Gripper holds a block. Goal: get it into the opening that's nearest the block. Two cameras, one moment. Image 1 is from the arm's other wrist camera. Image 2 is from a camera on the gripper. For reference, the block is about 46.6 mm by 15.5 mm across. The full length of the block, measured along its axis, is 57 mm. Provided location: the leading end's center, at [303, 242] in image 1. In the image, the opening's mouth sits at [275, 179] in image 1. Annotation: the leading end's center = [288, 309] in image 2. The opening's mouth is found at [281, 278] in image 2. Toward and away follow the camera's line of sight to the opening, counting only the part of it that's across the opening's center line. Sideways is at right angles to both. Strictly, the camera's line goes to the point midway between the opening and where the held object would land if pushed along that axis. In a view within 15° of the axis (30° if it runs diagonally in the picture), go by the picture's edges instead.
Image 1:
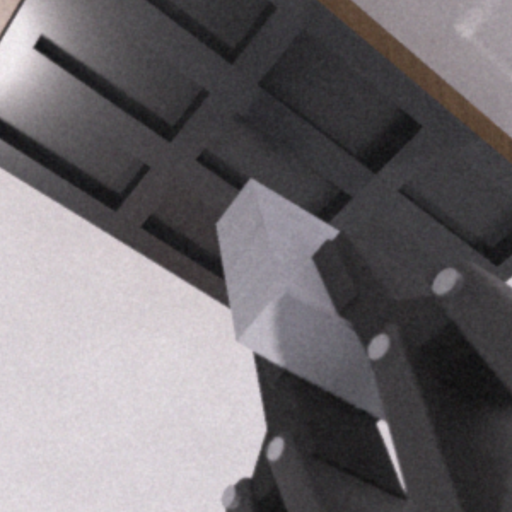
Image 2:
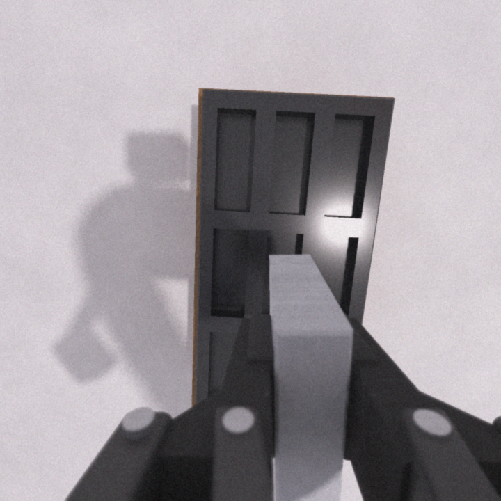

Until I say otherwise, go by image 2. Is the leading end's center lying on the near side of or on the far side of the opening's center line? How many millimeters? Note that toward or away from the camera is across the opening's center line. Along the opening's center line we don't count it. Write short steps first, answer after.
Image 2: leading end at [288, 309], opening at [281, 278]
Image 1: leading end at [303, 242], opening at [275, 179]
Let g be the gap along the axis, d the offset away from image 2's camera, and s the offset to the right in image 2
s ≈ -0.2 mm
In image 2 it looks 12.8 mm out along the axis: 0.29 g + 0.96 d = 12.8
In image 1 it looks 18.7 mm out along the axis: 0.46 g - 0.65 d + 0.6 s = 18.7
Solving: g = 41.9 mm, d = 0.7 mm
=> far side, 0.7 mm

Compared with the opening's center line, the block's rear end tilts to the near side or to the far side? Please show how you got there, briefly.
Leading end at [288, 309]
50 mm back along its center line: [306, 404]
If it were straight, that would be at [308, 390]
The difference has a component of 13.6 px to the far side
At about 3.74 px/mm, that's 13.6 / 3.74 = 3.6 mm
Its rear end leans asin(3.6 / 50) = 4° that way, so its leading end points to the near side
=> far side

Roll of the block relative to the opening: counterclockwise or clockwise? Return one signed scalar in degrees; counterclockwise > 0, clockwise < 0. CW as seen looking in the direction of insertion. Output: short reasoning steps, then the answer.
Across its leading end, its midline runs from [271, 309] to [306, 308]
Matched to the opening, that would run from [271, 307] to [306, 310]
So it's rolled about 5° counterclockwise
=> 5

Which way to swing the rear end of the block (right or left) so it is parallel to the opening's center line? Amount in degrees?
right, 1°
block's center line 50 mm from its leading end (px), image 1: [346, 350]
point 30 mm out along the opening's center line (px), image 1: [296, 223]
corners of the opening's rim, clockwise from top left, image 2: [267, 231], [303, 233], [295, 322], [261, 319]
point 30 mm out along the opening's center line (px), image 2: [286, 296]
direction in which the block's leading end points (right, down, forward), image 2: [0.05, -0.27, 0.96]
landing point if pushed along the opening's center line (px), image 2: [281, 279]
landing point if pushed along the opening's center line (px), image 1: [272, 178]
